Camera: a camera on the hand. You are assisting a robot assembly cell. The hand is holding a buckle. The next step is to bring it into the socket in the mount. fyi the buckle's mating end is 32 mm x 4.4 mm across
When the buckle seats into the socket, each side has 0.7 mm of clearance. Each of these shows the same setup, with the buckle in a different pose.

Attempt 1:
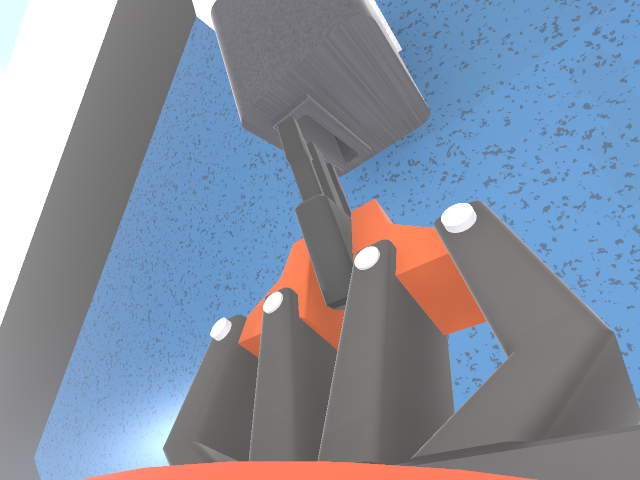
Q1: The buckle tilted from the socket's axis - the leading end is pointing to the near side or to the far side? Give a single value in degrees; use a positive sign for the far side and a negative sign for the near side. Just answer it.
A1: -0.9
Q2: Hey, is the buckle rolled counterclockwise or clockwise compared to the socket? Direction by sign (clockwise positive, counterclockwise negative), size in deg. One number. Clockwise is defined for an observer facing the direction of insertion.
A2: 11.9
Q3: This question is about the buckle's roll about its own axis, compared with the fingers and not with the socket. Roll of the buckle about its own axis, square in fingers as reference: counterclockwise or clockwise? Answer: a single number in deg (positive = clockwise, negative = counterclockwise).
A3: 9.4
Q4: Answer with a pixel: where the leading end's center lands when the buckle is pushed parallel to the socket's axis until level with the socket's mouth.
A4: (298, 119)
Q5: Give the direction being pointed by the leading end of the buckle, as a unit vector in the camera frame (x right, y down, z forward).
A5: [-0.31, -0.89, 0.33]

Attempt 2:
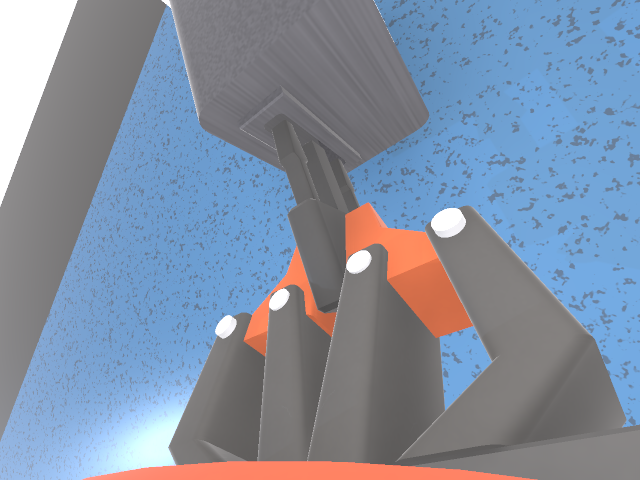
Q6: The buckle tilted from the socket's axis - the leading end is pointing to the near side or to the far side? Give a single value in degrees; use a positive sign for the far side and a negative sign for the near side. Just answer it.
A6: 0.0
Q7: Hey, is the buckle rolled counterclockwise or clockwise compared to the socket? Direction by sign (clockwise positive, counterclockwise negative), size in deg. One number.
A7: 0.0
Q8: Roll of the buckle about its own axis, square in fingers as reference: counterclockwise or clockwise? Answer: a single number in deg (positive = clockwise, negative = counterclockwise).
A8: 0.0
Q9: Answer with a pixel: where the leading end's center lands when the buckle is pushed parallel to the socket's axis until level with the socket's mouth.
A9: (310, 147)
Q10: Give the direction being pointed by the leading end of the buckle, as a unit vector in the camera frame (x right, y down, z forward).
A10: [-0.31, -0.89, 0.33]

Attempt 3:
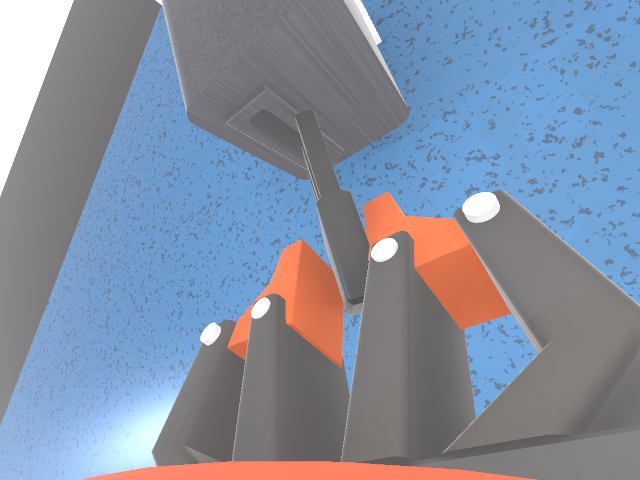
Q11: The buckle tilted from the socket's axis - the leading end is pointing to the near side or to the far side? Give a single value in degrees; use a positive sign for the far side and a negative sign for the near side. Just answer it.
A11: -1.3
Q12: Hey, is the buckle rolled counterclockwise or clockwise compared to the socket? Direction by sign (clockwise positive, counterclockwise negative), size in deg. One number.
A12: 27.2
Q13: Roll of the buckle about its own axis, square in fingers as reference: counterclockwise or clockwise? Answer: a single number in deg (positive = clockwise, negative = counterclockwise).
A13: 27.2
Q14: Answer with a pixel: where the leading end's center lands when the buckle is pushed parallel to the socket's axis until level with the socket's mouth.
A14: (303, 129)
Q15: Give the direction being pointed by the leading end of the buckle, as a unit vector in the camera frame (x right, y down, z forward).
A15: [-0.28, -0.91, 0.30]

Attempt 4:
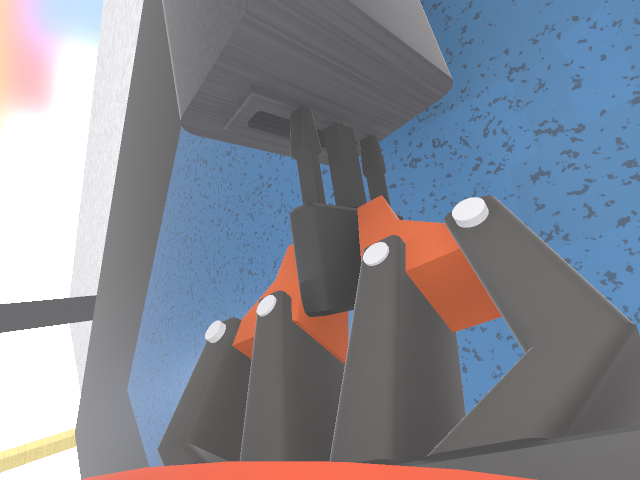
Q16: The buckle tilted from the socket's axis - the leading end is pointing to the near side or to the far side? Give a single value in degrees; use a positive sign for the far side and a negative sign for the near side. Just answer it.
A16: -4.5
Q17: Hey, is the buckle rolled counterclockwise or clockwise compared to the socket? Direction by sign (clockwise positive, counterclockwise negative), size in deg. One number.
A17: 2.5
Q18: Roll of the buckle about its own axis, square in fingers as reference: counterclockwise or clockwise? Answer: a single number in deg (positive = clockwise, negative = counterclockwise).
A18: -15.0
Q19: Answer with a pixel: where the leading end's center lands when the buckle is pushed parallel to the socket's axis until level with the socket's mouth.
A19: (337, 125)
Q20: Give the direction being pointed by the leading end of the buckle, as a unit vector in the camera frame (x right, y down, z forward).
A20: [-0.15, -0.98, 0.17]

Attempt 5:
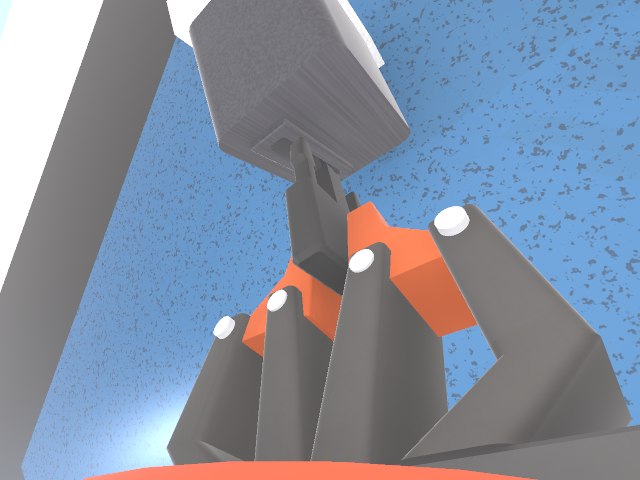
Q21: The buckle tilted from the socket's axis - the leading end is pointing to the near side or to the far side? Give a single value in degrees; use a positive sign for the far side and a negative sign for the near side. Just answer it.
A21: 24.7
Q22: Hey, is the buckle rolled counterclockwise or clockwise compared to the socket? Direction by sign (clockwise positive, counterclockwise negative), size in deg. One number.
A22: 1.9
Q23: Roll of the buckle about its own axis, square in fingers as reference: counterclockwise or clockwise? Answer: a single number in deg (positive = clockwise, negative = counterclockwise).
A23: -0.9
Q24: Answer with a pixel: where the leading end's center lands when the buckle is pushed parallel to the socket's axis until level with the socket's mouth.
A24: (317, 150)
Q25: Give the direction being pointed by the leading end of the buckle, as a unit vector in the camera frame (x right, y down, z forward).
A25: [-0.13, -0.71, 0.69]

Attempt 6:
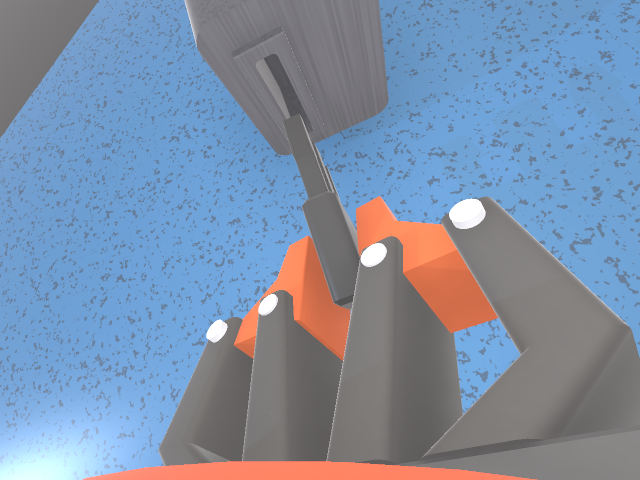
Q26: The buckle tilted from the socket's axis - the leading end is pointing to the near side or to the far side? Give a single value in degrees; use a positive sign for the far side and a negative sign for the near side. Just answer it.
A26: 0.0
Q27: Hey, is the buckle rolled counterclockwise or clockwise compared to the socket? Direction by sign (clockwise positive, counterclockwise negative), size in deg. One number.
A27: 0.0
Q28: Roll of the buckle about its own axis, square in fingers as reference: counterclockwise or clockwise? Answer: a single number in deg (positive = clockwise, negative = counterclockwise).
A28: 16.5
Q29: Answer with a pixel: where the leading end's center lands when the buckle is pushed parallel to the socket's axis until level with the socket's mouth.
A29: (290, 101)
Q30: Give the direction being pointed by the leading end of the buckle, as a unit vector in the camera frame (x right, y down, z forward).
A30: [-0.30, -0.90, 0.33]

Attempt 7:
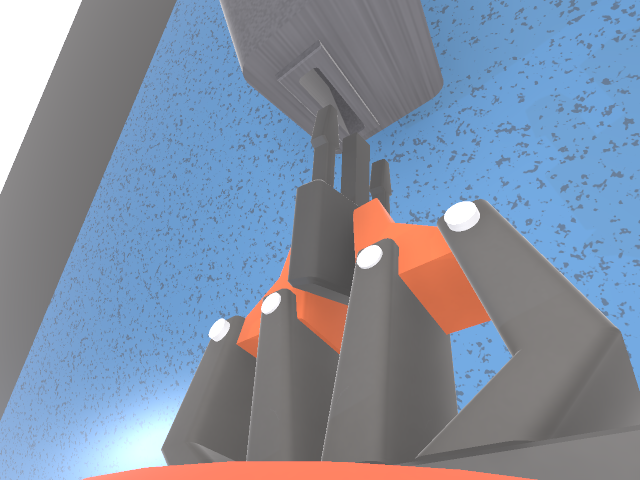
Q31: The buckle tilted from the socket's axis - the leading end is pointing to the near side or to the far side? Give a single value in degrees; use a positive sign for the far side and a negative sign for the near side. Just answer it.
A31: 9.0
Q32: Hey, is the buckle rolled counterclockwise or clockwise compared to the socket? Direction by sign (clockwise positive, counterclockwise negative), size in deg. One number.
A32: -8.3
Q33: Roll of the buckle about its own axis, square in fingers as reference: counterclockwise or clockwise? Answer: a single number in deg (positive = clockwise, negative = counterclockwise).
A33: -4.4
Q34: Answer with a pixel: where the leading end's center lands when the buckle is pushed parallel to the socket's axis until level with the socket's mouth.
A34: (339, 101)
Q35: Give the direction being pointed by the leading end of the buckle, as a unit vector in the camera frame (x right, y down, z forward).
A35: [0.06, -0.92, 0.38]
